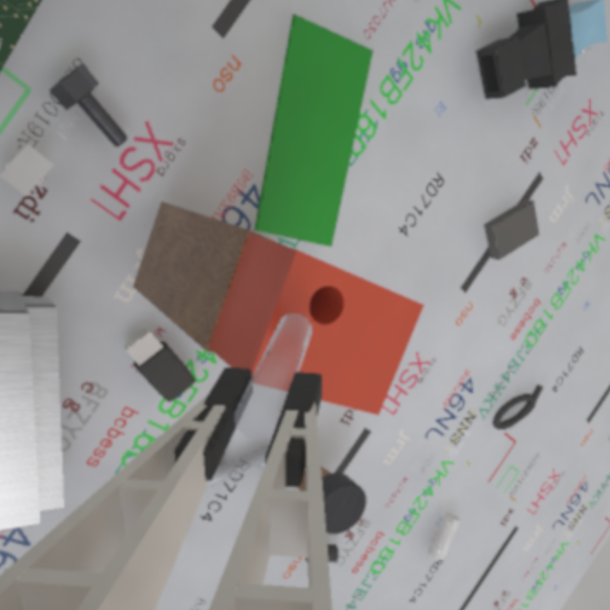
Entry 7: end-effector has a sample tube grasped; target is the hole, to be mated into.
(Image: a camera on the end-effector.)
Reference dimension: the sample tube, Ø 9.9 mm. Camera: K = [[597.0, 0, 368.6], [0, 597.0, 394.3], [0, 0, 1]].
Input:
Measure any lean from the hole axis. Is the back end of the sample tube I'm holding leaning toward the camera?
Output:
Yes.

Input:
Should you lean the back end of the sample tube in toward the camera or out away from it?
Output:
away

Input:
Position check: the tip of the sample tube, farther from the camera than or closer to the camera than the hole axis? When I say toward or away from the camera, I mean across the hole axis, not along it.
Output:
Closer

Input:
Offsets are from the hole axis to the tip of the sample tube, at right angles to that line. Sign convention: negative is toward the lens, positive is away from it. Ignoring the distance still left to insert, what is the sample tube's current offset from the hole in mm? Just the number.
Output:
-10.0

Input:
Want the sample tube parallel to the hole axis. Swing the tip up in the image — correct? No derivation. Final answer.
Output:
No

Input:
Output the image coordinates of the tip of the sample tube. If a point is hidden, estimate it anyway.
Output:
(295, 328)

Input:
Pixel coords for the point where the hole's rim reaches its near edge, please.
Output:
(311, 297)

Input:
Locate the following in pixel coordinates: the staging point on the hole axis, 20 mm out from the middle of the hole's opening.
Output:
(360, 321)

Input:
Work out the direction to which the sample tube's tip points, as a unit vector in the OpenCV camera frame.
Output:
[0.04, -0.46, 0.89]

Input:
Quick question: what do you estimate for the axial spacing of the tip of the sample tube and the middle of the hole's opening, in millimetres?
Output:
6.6

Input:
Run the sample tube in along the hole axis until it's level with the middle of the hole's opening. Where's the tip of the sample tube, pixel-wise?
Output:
(286, 322)

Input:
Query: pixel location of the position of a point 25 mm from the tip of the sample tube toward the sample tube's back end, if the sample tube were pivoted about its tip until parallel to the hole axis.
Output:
(337, 352)

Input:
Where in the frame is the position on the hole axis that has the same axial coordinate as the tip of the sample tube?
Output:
(337, 310)
